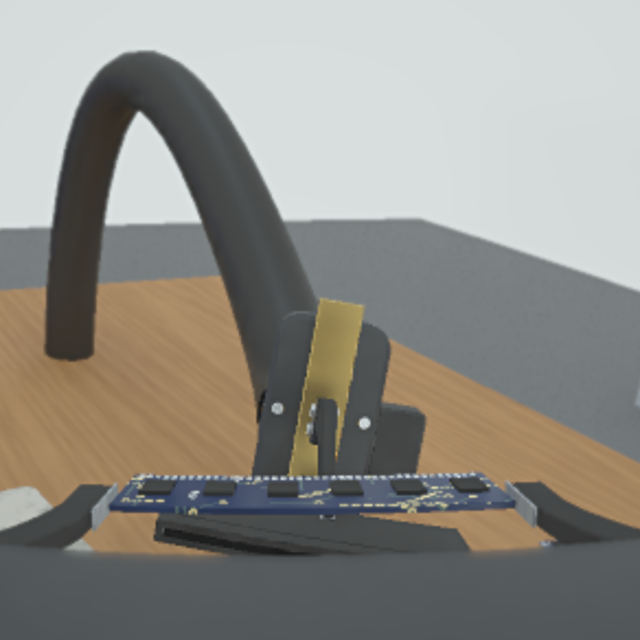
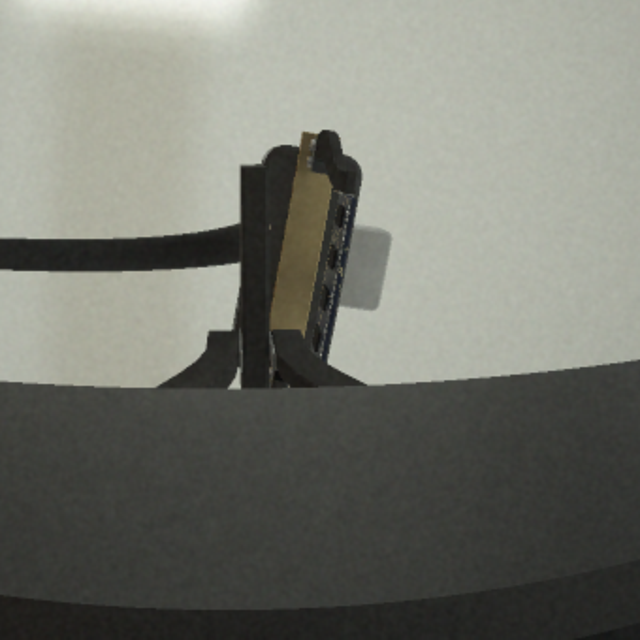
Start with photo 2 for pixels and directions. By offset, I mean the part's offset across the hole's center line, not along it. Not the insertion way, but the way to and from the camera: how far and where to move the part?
15.5 mm closer to the camera
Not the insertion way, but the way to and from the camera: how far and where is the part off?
15.5 mm too far from the camera
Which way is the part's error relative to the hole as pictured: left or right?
Right
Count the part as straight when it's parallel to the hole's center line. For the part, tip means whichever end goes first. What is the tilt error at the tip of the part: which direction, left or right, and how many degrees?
Left, 1.7°
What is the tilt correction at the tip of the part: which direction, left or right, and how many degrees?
Right, 1.7°
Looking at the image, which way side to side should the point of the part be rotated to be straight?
Right
